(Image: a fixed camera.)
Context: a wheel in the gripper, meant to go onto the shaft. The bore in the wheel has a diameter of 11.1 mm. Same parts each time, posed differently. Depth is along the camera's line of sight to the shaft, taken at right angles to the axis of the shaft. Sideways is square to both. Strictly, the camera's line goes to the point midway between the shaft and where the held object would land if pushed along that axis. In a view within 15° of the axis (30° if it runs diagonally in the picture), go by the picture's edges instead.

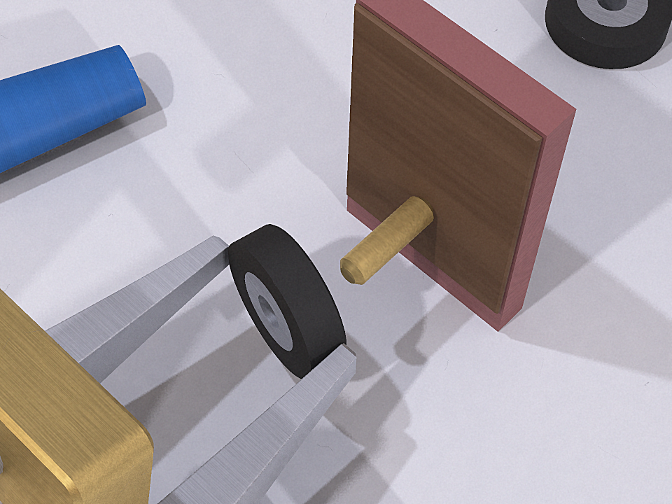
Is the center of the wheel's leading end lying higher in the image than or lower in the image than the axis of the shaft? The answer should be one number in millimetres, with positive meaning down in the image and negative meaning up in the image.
-5.1
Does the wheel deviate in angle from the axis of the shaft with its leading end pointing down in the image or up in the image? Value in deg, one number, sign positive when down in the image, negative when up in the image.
12
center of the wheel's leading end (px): x=305, y=291
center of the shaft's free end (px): x=347, y=275
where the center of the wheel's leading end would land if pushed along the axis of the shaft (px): x=331, y=267

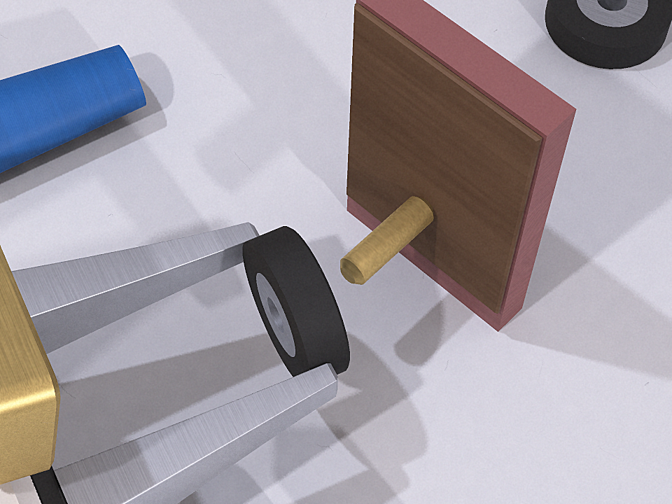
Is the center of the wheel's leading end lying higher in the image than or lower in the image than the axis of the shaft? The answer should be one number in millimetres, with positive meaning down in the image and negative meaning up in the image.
-1.5
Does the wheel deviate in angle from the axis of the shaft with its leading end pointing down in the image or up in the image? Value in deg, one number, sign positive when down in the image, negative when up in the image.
18
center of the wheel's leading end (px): x=315, y=297
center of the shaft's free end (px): x=347, y=275
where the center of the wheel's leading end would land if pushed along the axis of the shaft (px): x=347, y=269

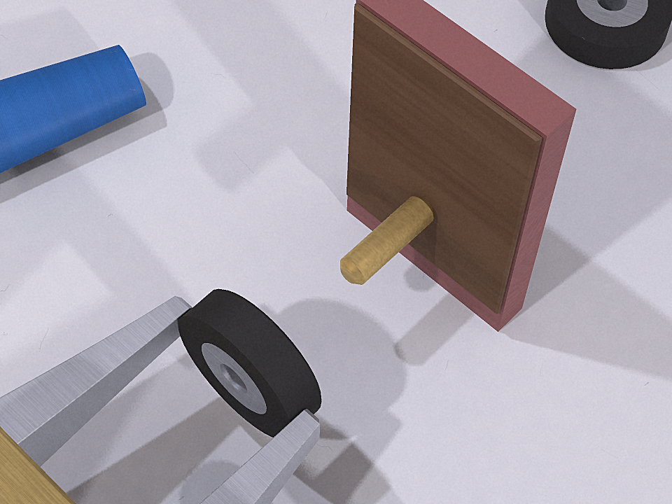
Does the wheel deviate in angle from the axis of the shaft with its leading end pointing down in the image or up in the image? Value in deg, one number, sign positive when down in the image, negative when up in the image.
0
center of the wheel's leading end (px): x=265, y=349
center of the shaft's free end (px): x=347, y=275
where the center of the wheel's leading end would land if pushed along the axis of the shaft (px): x=347, y=275

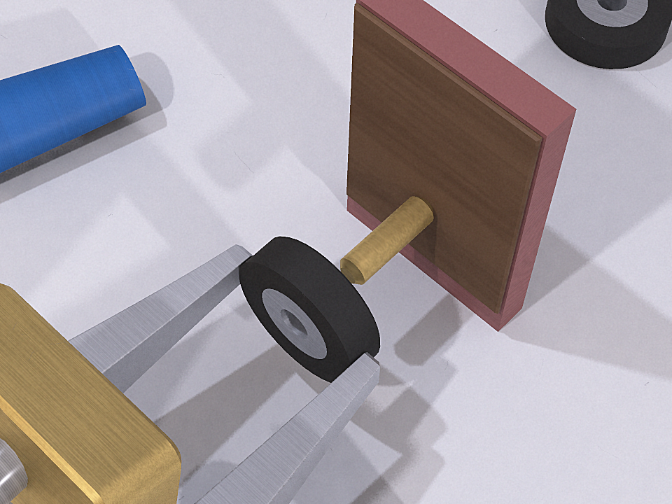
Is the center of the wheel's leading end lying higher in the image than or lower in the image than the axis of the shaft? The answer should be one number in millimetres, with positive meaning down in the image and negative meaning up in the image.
0.0
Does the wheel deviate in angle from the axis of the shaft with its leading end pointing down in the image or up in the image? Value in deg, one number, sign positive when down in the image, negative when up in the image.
0
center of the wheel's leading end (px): x=324, y=296
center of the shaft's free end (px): x=347, y=275
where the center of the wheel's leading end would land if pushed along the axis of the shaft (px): x=347, y=275

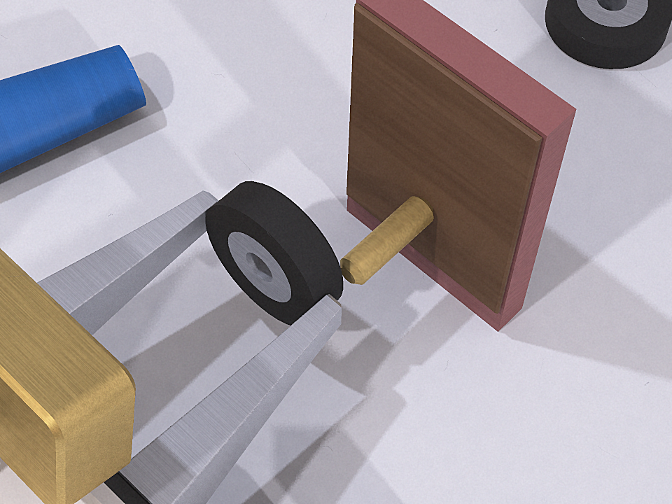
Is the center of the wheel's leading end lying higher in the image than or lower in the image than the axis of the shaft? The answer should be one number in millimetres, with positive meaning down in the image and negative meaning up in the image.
-19.1
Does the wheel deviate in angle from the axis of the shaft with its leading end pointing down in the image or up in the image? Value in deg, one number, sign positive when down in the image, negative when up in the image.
0
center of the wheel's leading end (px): x=289, y=241
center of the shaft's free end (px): x=347, y=275
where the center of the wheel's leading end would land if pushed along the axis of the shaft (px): x=297, y=234

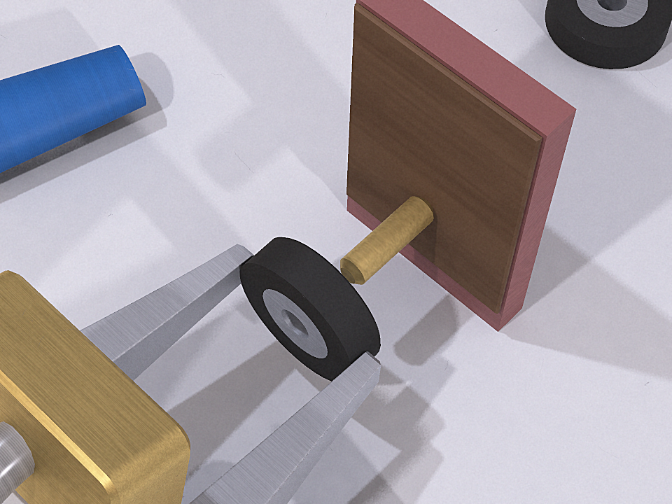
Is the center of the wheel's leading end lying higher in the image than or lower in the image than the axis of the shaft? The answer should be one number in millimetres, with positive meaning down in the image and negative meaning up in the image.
0.0
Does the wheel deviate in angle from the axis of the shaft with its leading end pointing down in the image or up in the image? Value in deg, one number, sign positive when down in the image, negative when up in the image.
0
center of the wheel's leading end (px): x=325, y=296
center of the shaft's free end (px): x=347, y=275
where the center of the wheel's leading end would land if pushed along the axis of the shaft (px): x=346, y=277

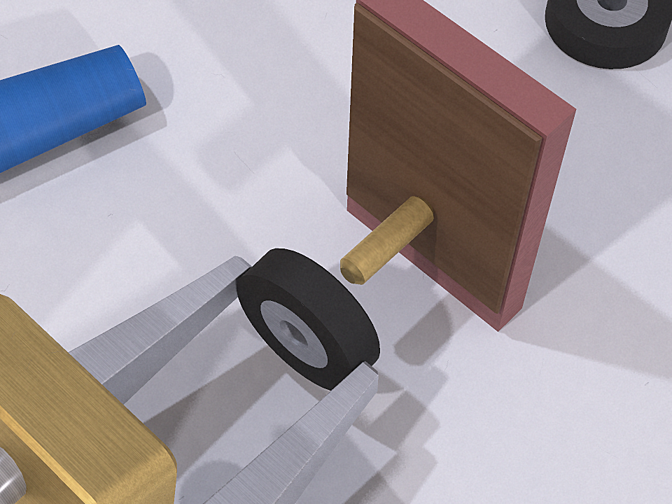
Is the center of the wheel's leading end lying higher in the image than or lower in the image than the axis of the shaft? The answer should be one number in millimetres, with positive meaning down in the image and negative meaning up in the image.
1.6
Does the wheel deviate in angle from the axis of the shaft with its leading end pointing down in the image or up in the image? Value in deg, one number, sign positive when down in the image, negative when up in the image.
-2
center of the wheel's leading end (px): x=322, y=305
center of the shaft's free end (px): x=347, y=275
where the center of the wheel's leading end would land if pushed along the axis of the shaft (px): x=347, y=283
